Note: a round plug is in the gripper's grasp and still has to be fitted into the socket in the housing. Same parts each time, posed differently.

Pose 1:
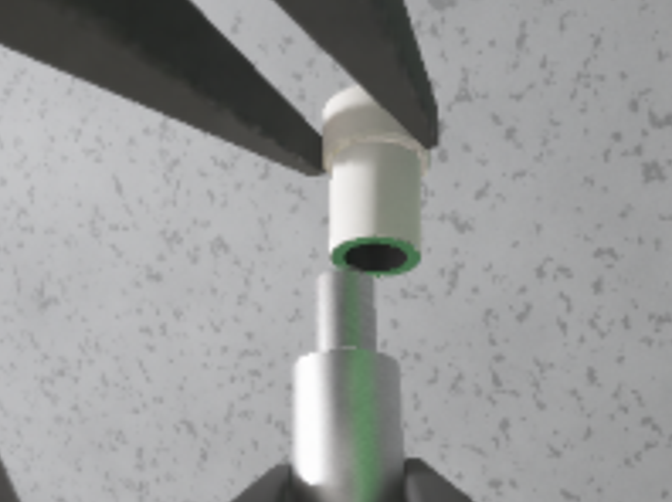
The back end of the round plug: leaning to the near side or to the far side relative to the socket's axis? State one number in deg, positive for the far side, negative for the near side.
0
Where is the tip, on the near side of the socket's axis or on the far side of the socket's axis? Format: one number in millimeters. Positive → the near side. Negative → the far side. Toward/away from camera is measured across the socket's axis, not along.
1
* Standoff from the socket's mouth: 3 mm

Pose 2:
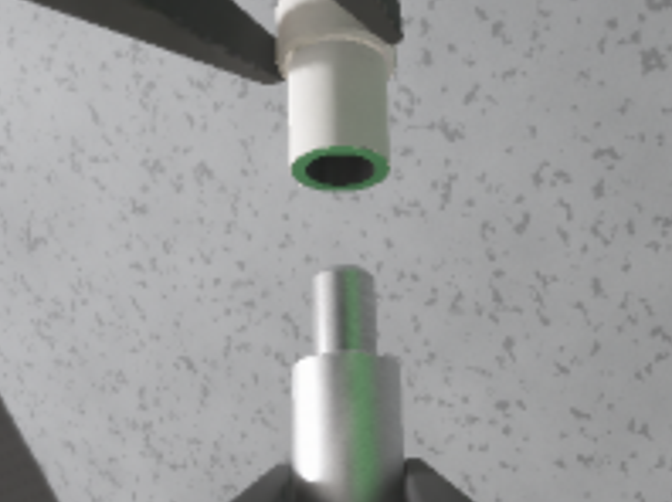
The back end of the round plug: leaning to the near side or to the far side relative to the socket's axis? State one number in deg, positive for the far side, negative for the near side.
0
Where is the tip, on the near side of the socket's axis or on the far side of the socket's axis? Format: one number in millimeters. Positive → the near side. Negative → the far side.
-10
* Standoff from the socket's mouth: 10 mm

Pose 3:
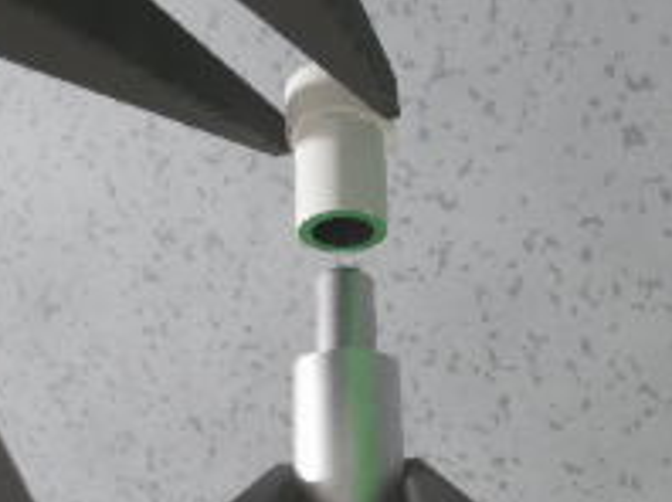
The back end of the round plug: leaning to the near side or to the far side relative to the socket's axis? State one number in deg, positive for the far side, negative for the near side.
0
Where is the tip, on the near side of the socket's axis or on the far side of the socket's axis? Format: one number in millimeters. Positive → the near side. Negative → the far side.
0
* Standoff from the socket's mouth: 7 mm

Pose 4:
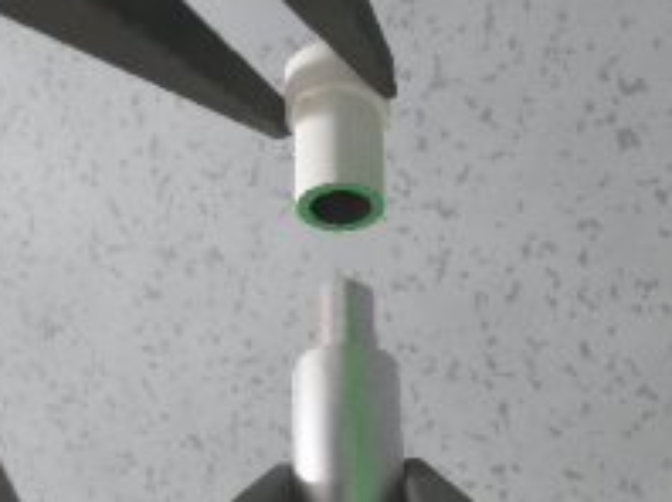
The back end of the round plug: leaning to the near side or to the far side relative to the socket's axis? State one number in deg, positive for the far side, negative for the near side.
-8
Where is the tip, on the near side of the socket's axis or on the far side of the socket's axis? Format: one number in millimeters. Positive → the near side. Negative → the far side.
-6
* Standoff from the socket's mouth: 10 mm

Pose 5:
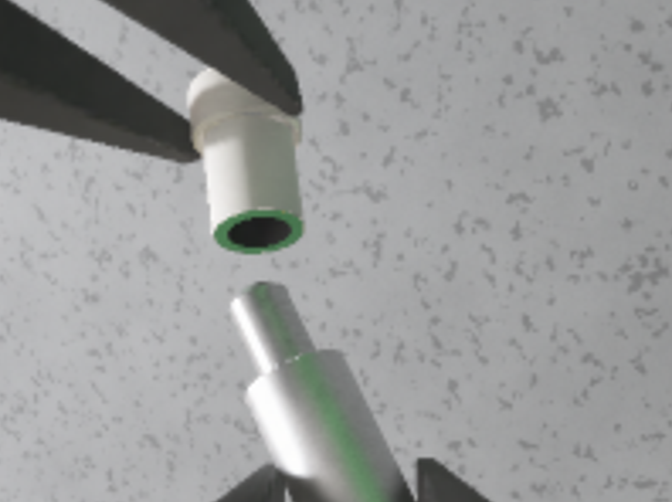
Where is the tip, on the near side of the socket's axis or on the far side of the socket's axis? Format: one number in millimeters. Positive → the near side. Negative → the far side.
0
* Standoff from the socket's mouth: 9 mm
